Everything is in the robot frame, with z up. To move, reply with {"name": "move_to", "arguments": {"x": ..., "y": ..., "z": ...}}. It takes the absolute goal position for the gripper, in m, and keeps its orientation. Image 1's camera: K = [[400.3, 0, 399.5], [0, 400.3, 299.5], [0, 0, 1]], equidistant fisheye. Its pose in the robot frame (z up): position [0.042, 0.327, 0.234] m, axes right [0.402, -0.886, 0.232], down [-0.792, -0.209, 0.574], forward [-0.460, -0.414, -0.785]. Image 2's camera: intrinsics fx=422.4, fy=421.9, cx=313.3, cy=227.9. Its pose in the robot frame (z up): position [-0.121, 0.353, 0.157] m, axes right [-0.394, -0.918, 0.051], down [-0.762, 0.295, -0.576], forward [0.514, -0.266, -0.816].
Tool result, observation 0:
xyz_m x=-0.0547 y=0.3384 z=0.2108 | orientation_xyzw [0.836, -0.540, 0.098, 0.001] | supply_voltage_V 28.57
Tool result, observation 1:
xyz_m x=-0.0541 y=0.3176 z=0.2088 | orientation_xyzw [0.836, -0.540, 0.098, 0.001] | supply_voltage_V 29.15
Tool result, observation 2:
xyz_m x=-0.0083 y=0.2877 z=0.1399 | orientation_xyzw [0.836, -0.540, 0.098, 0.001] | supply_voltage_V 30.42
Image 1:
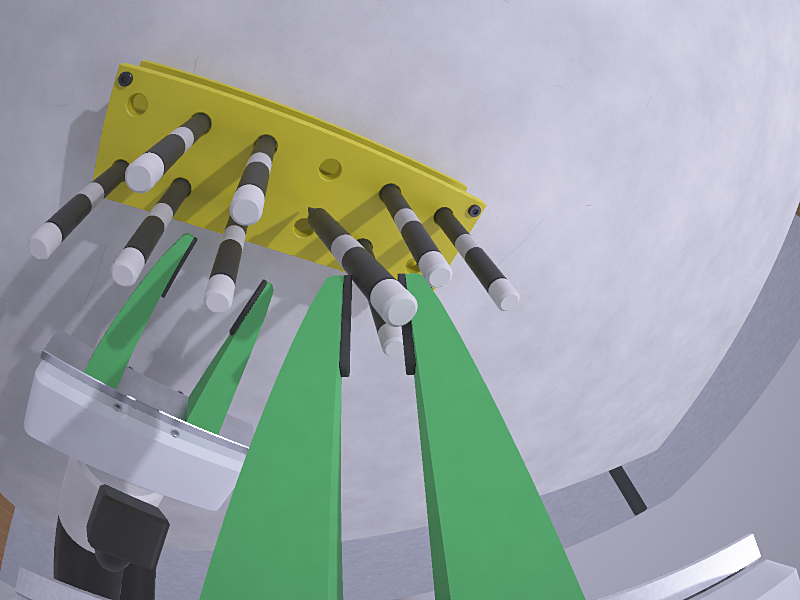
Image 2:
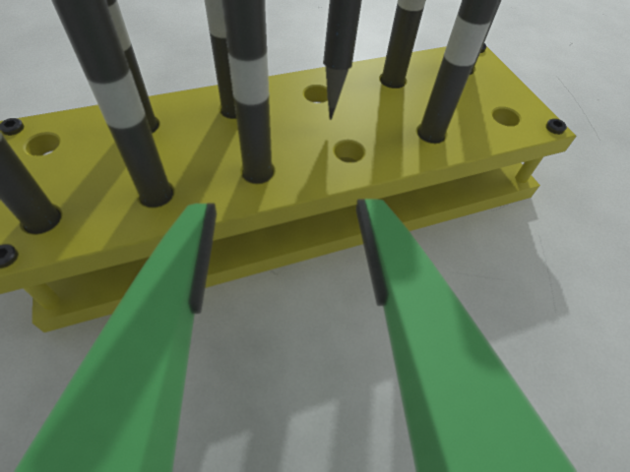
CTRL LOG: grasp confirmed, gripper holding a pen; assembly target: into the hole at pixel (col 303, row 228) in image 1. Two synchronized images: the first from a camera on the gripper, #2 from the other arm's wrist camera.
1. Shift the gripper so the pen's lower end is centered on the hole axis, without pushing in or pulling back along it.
{"name": "move_to", "arguments": {"x": -0.0204, "y": 0.2860, "z": 0.1399}}
